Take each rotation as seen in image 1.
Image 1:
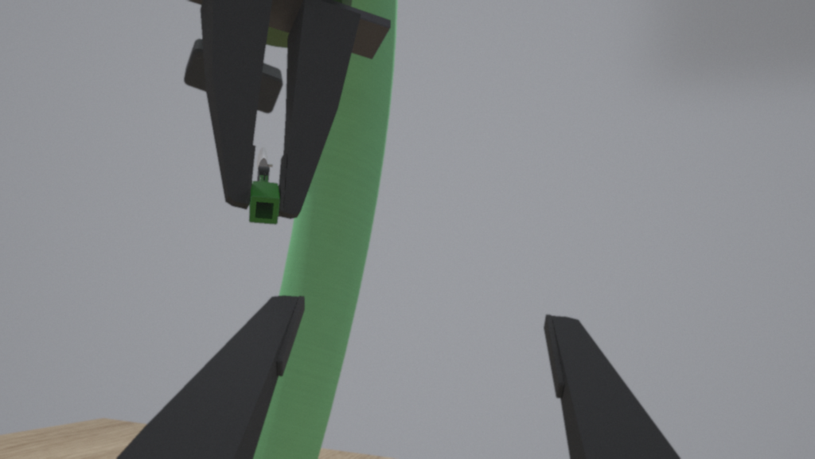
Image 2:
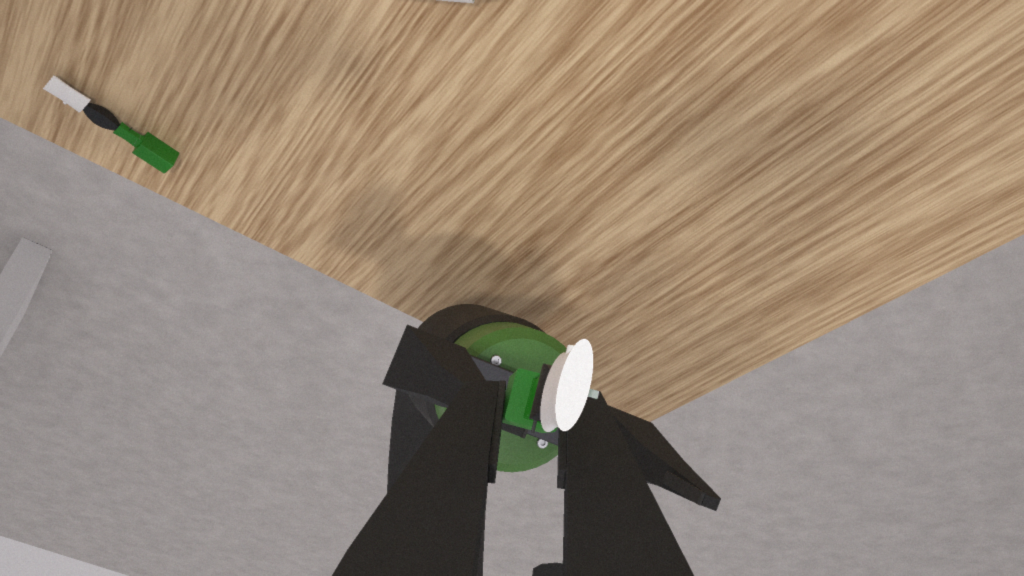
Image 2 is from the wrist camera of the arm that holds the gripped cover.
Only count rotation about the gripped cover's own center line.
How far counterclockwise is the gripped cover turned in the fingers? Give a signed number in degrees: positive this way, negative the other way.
10
